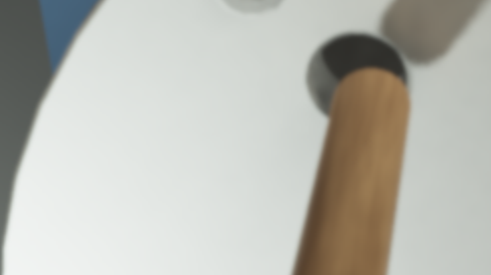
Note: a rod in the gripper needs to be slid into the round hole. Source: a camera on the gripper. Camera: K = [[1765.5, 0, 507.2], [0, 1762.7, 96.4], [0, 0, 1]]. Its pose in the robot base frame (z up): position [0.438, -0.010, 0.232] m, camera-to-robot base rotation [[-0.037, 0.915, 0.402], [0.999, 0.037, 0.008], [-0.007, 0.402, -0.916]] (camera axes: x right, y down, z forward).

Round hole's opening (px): (359, 80)
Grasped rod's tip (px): (372, 104)
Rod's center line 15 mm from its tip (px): (356, 186)
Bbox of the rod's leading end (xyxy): [333, 68, 411, 139]
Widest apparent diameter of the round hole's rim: 96 px
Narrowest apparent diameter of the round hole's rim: 87 px
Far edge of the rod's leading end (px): (365, 139)
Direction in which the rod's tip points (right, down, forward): [0.01, -0.40, 0.92]
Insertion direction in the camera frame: [0.01, -0.40, 0.92]
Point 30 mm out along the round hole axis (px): (322, 251)
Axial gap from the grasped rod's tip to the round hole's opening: 4.3 mm
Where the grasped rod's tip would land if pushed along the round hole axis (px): (376, 83)

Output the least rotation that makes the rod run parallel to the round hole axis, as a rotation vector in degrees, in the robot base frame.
[0, 0, 0]

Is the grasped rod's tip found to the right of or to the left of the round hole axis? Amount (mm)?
Right, 1.5 mm

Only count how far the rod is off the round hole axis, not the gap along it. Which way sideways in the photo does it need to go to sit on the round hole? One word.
left

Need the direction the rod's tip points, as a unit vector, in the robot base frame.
[0.00, 0.00, -1.00]

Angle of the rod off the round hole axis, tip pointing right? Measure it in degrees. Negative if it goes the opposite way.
0

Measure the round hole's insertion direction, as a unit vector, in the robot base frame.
[0.00, 0.00, -1.00]

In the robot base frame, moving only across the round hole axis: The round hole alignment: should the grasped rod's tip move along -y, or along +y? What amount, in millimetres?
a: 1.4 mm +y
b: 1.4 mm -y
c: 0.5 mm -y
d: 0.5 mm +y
b
